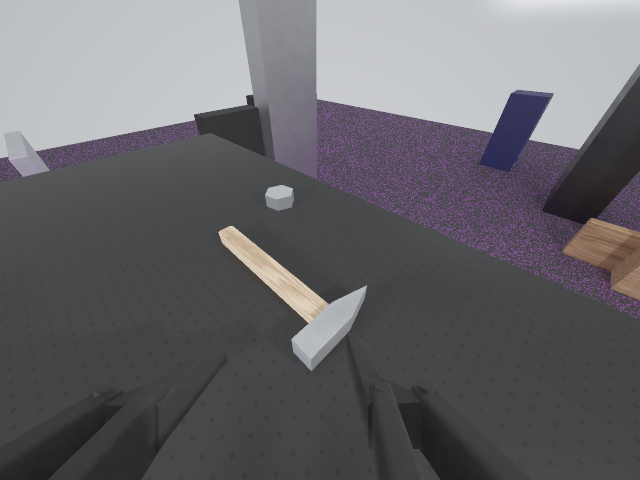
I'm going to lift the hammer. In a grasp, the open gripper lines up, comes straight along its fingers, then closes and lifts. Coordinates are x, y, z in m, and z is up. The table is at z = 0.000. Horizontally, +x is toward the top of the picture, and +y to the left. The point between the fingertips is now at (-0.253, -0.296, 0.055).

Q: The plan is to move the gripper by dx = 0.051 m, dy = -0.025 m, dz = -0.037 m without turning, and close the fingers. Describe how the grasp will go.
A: It slips out of the fingers as they lift.

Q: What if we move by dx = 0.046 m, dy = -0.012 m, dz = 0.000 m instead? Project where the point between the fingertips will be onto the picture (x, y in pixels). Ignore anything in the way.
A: (311, 282)

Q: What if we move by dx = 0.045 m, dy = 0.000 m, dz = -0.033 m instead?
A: (296, 309)

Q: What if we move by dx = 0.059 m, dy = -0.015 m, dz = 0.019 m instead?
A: (315, 248)

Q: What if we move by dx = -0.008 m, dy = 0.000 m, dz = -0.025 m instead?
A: (289, 378)

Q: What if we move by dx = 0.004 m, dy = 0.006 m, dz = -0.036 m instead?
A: (283, 366)

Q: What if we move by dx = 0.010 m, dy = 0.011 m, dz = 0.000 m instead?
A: (270, 329)

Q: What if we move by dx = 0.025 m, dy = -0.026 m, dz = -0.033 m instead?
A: (330, 334)
